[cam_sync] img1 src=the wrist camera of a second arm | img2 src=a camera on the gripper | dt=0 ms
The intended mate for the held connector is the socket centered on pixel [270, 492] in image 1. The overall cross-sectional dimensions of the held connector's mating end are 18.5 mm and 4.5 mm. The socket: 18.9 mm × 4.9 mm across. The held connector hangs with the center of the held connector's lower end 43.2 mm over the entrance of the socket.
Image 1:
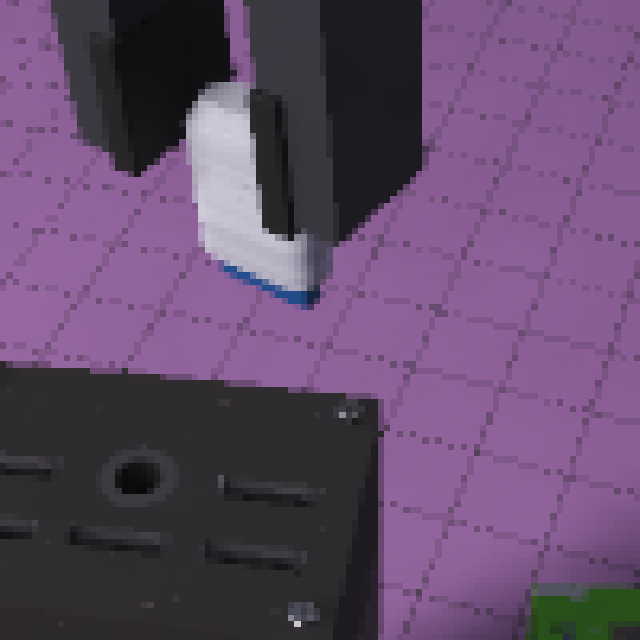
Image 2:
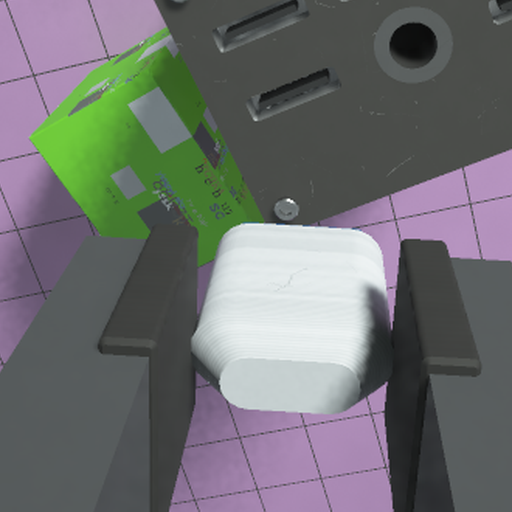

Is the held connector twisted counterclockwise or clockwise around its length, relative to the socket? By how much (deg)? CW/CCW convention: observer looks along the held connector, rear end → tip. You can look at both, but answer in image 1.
clockwise, 26.7°
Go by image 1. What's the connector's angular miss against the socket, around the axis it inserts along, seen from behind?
26.7 degrees clockwise
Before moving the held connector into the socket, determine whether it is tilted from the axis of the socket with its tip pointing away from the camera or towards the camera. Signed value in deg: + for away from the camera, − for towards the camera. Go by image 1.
1.7
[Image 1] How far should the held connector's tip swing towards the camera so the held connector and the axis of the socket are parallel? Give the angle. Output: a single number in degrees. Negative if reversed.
1.7
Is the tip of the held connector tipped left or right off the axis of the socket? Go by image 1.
right
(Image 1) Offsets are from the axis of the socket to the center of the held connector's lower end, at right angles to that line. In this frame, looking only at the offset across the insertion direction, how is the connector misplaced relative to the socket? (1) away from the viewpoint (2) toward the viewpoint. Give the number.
1
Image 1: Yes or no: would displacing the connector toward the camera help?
Yes
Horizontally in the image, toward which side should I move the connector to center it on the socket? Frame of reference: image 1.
The left.
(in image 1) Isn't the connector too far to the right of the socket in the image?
Yes
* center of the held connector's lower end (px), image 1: (270, 283)
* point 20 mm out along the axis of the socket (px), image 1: (265, 417)
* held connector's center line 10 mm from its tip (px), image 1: (265, 239)
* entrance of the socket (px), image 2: (293, 94)
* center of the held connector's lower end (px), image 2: (301, 238)
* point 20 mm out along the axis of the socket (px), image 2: (286, 130)
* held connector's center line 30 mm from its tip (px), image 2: (293, 345)
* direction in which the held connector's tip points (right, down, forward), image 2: [0.02, -0.32, 0.95]
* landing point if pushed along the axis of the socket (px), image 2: (311, 136)
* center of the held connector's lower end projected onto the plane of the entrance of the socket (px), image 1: (280, 454)
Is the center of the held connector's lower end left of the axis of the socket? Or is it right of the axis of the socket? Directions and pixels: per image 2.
right
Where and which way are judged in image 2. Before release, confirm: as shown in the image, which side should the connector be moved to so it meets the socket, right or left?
Left
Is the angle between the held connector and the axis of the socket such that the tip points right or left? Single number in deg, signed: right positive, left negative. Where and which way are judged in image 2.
-0.5
